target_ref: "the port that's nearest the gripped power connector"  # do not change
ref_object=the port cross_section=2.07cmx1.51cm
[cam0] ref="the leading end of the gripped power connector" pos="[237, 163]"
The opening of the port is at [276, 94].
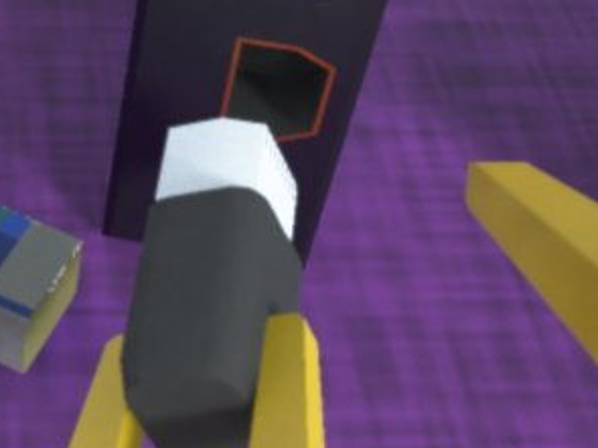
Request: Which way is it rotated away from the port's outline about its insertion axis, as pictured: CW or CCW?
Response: CCW
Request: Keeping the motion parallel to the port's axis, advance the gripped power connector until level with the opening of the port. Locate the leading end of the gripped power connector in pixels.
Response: [244, 88]
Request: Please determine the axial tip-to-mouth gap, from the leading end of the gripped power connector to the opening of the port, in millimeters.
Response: 17.6
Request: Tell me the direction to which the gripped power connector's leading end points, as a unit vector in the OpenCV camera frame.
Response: [0.22, -0.69, 0.70]
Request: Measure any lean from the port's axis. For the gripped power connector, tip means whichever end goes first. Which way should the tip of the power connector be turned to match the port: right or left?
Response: Left
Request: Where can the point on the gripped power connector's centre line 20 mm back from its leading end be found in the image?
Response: [222, 258]
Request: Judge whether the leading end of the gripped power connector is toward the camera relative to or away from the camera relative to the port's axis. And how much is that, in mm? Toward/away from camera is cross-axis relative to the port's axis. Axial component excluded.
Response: 0.6 mm toward
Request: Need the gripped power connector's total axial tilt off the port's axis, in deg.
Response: 2
